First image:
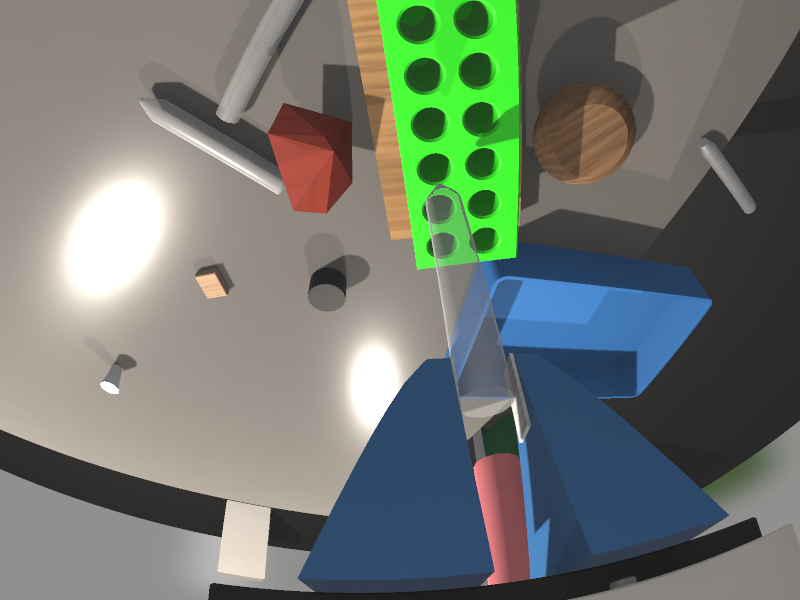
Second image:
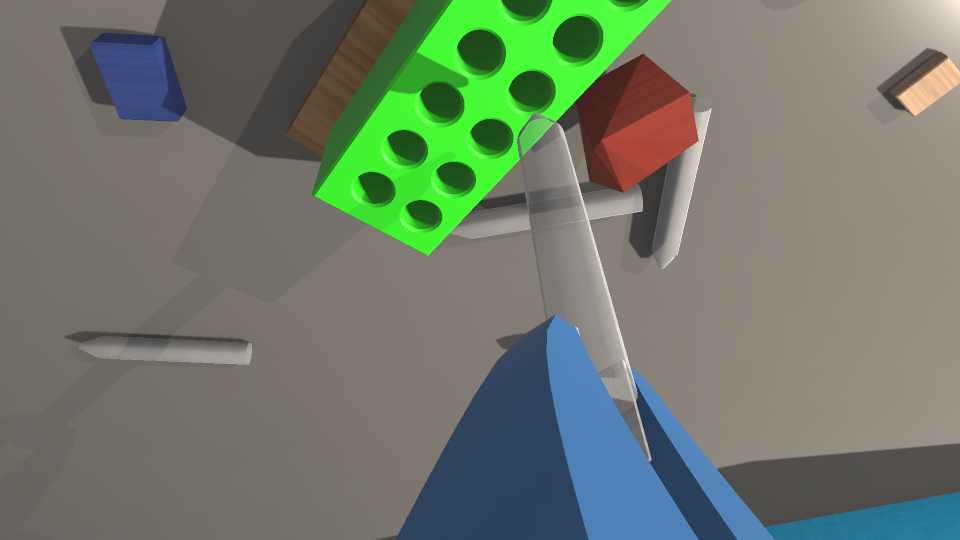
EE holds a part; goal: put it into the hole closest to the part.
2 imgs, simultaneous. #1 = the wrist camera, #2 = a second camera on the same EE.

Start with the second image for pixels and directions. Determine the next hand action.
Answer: It's lined up and straight, so guide it straight in.
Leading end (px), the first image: x=439, y=187
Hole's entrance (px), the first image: x=435, y=169
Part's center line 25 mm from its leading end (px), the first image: x=447, y=221
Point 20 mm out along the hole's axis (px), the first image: x=440, y=191
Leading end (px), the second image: x=536, y=118
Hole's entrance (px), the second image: x=530, y=93
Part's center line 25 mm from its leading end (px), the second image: x=546, y=163
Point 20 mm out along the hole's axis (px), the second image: x=537, y=123
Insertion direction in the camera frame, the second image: [-0.04, -0.69, 0.72]
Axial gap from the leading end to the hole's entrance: 16.7 mm
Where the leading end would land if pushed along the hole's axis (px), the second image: x=530, y=93
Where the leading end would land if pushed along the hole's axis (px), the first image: x=435, y=169
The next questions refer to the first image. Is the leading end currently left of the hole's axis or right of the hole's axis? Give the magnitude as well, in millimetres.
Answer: 0.0 mm
